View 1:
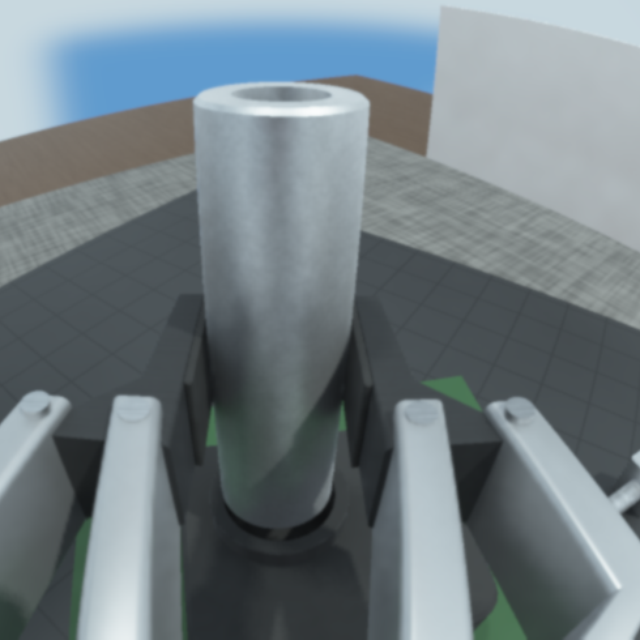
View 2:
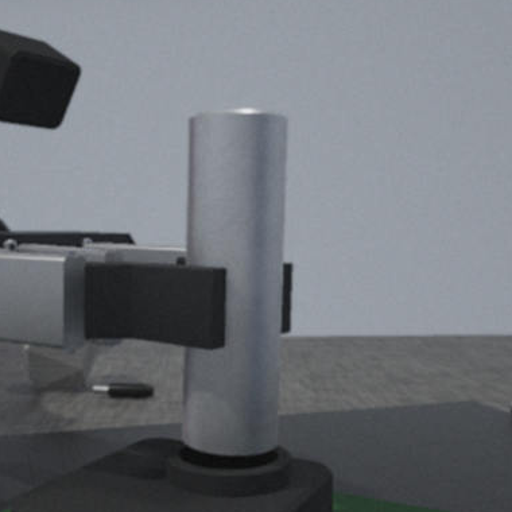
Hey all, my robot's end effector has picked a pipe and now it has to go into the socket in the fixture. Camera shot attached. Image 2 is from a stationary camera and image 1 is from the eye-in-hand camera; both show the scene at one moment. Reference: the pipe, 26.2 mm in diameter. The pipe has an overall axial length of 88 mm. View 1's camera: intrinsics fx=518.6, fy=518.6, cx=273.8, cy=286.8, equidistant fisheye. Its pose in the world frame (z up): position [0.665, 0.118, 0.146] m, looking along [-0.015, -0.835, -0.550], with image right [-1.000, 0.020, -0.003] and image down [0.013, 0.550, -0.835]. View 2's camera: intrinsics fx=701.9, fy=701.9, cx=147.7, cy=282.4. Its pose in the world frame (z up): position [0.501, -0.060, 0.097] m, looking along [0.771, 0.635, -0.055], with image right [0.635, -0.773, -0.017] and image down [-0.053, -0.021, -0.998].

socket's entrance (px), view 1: (279, 492)
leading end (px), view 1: (276, 483)
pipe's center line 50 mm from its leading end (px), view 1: (278, 309)
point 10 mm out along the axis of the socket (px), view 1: (279, 469)
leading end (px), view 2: (229, 439)
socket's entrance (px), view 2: (227, 453)
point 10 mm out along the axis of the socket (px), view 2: (227, 418)
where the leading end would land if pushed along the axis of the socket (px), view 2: (229, 453)
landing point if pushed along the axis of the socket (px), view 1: (276, 492)
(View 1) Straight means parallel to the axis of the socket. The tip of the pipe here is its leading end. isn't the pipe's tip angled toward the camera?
yes
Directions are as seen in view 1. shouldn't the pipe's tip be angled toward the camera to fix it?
no
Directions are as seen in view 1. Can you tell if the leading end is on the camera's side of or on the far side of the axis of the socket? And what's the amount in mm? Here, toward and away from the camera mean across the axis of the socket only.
0 mm
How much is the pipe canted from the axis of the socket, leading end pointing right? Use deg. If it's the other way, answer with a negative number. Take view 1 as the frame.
0
